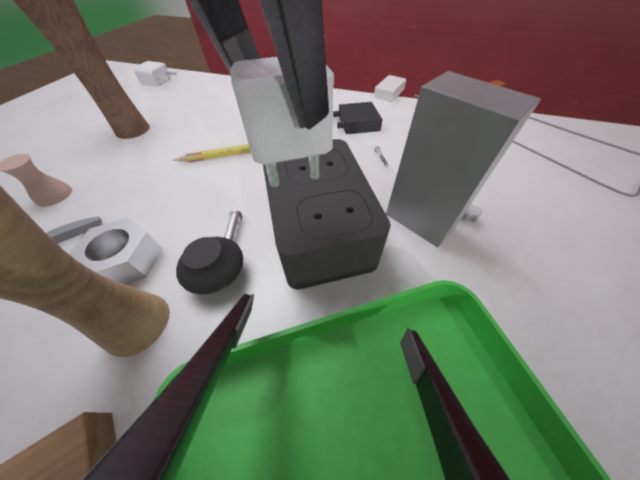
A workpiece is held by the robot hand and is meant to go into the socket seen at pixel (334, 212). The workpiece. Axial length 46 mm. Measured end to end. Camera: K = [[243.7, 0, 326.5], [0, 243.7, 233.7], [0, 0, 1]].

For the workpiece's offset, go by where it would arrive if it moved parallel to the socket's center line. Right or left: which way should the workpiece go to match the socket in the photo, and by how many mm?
Right, 19 mm
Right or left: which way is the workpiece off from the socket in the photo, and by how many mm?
Left, 19 mm
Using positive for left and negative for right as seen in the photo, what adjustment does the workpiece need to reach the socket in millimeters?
-19 mm
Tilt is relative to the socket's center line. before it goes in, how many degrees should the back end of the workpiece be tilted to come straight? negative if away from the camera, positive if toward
+2°
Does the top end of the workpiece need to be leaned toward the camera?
Yes
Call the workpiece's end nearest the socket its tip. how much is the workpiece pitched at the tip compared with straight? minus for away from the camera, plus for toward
+2°
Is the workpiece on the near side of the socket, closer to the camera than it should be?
Yes
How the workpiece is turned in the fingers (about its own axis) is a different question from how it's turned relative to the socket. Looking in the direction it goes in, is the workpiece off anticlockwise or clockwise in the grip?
clockwise
